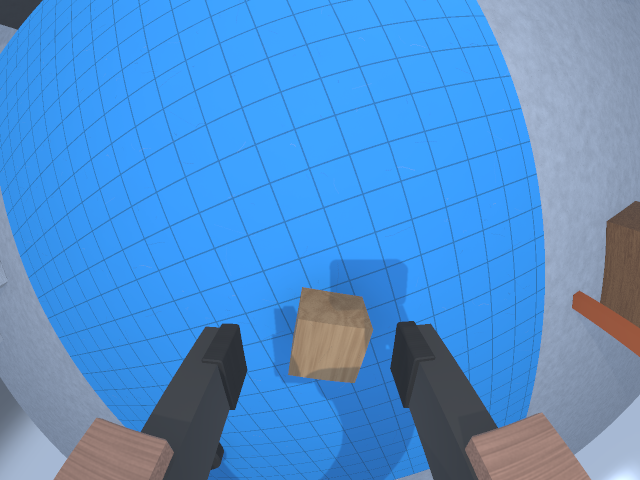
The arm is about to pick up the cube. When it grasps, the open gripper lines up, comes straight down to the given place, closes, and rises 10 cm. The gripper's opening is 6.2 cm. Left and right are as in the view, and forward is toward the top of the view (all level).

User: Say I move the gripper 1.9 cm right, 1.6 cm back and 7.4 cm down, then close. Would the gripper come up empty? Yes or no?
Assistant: Yes
